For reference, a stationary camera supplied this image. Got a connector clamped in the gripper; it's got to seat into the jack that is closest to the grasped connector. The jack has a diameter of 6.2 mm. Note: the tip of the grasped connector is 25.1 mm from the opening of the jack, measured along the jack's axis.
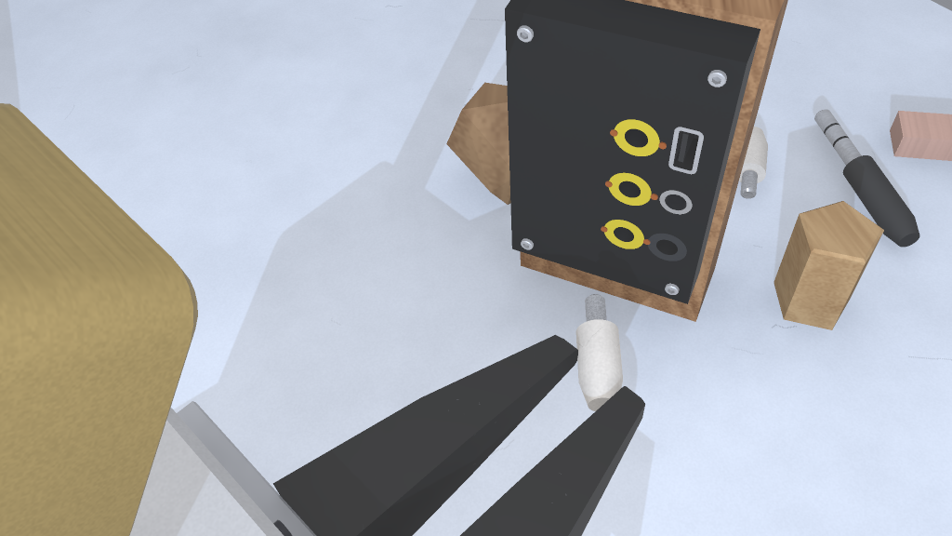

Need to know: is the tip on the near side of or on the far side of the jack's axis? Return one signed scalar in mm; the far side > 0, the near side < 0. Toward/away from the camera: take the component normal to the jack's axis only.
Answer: -0.6
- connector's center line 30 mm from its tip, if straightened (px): [555, 386]
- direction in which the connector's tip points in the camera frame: [0.03, -0.78, 0.62]
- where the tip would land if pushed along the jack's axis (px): [624, 233]
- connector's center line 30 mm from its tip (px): [601, 394]
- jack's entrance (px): [623, 234]
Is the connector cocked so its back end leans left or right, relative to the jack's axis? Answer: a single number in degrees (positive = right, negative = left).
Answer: 22
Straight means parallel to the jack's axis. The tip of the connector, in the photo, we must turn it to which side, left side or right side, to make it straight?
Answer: right
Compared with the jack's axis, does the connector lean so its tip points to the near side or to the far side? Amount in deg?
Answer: far side, 5°
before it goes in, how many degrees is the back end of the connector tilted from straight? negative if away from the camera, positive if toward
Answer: +5°
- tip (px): [594, 298]
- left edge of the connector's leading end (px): [588, 297]
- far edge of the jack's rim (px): [621, 240]
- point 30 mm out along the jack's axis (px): [588, 312]
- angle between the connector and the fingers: 43°
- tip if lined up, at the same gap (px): [594, 299]
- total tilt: 23°
